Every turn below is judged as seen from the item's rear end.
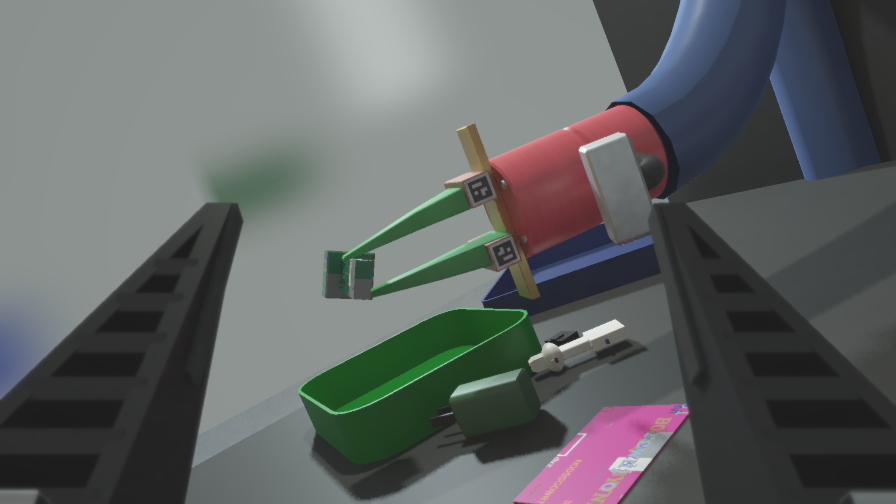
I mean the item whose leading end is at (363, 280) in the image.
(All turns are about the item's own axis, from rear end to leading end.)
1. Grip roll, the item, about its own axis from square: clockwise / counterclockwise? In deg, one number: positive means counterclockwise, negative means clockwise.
27
